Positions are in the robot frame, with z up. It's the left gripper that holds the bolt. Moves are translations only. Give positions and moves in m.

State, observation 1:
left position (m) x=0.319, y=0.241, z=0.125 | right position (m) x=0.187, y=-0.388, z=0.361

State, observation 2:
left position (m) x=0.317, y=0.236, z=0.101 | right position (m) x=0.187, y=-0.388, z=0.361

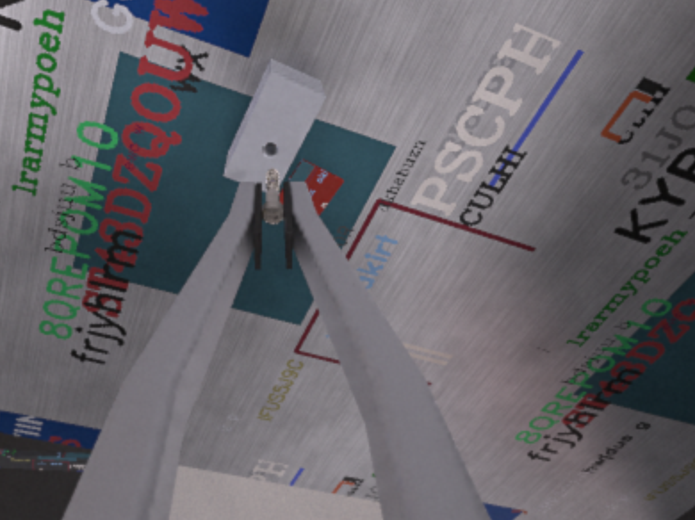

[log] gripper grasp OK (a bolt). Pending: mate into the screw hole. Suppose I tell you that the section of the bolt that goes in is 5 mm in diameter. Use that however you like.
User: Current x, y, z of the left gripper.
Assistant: x=0.317, y=0.236, z=0.101

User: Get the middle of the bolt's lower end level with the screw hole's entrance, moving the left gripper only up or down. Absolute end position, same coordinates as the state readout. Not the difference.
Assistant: x=0.317, y=0.236, z=0.091
